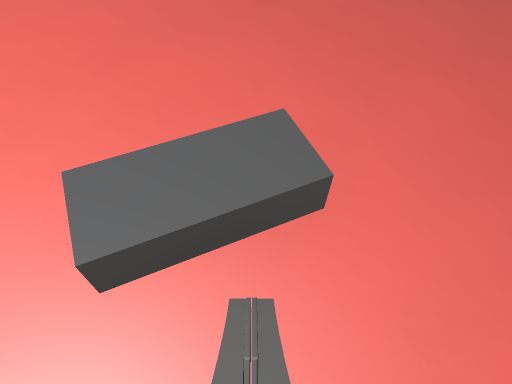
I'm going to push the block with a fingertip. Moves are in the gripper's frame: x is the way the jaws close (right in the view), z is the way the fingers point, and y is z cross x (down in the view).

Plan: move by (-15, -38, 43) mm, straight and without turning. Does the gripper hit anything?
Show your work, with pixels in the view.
Path of the gripper's tip: (251, 308) to (218, 182)
Height above the table: 9 mm to 9 mm
After 28 mm, a finger hits the block at (214, 232).
Answer: Yes

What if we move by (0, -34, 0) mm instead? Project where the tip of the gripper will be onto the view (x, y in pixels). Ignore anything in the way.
(252, 214)

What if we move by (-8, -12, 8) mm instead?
(229, 266)
